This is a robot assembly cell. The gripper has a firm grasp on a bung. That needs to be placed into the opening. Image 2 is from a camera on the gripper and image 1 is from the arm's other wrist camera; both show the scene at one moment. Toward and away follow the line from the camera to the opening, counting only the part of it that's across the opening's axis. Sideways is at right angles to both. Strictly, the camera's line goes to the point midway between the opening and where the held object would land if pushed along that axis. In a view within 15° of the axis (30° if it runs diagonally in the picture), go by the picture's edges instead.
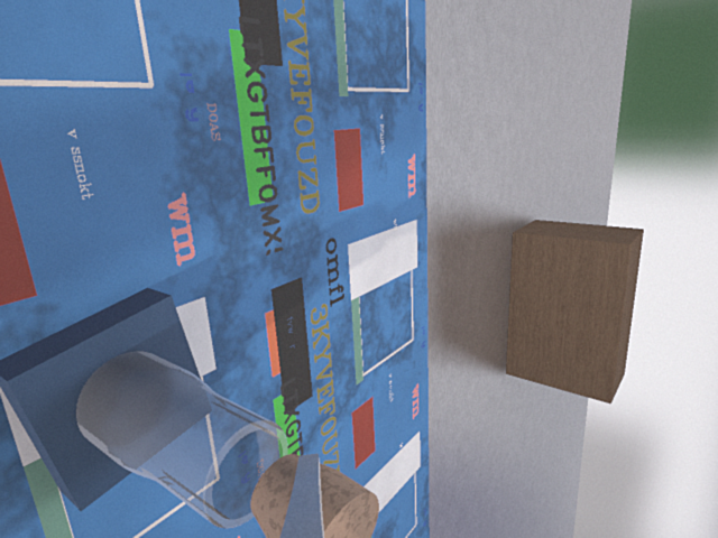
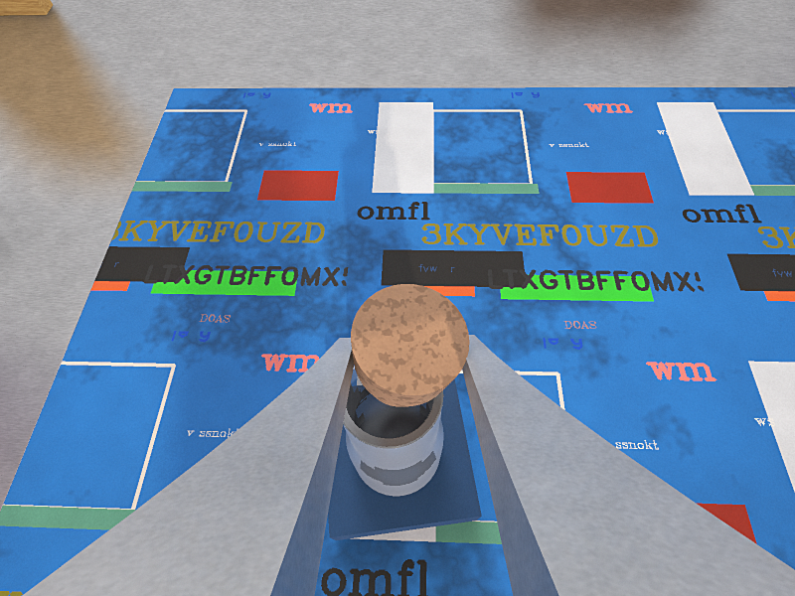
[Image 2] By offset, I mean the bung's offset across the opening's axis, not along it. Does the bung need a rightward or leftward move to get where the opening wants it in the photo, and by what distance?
Leftward, 3.2 mm
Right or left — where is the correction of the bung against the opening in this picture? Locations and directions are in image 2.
Left
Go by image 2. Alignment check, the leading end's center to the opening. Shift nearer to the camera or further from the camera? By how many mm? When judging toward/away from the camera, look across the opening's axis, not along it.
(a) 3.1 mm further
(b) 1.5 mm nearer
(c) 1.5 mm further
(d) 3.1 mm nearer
d
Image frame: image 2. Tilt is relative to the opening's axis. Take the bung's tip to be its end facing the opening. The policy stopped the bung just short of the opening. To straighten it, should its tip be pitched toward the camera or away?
Its tip should be pitched toward the camera.
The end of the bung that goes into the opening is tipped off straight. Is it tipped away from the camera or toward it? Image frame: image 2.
away
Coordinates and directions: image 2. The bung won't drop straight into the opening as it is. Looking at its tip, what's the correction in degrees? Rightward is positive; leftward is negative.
+6.9°
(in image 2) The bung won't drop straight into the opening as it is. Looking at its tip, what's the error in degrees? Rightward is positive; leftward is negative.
-6.9°
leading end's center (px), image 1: (278, 485)
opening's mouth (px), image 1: (249, 473)
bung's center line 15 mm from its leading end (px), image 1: (314, 516)
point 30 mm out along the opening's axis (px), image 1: (327, 521)
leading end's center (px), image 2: (398, 371)
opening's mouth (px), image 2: (389, 393)
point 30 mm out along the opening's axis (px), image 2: (383, 350)
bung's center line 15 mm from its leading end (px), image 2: (405, 353)
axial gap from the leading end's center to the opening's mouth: 7.8 mm
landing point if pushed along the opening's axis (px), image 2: (399, 381)
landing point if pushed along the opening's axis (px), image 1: (260, 474)
